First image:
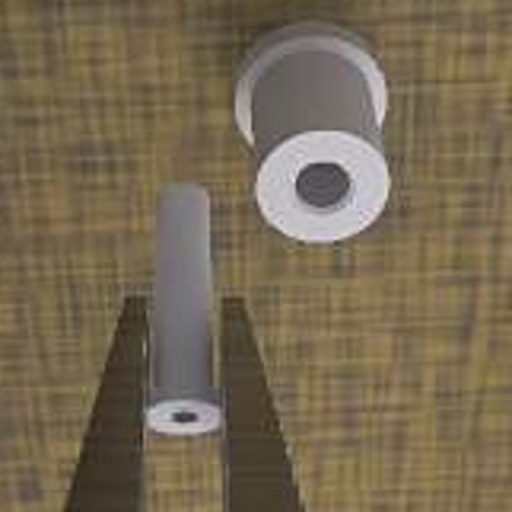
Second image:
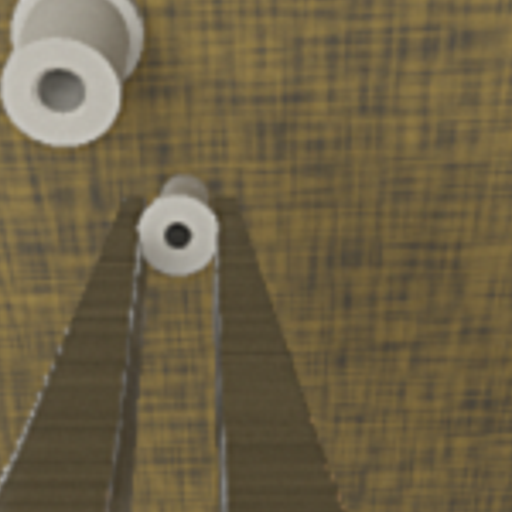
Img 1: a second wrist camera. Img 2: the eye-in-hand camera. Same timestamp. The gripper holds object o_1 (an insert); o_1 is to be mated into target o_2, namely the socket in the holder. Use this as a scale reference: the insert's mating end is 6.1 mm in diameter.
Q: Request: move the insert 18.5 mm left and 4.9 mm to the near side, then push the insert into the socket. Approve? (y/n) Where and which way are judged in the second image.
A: No. Swing the insert's rear end 5 deg right and 23 deg to the far side, pivoting on its tip. Then make that move, and push it straight in.
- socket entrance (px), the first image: (322, 187)
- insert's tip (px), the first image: (182, 198)
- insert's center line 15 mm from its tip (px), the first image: (183, 317)
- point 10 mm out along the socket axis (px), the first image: (329, 234)
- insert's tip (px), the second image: (184, 198)
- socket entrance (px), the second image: (60, 93)
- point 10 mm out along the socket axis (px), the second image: (51, 127)
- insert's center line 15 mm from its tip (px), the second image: (181, 217)
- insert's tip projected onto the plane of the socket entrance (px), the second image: (186, 145)
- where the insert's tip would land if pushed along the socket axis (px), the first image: (182, 131)
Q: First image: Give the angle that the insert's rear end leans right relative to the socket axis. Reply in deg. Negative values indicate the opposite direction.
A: -1
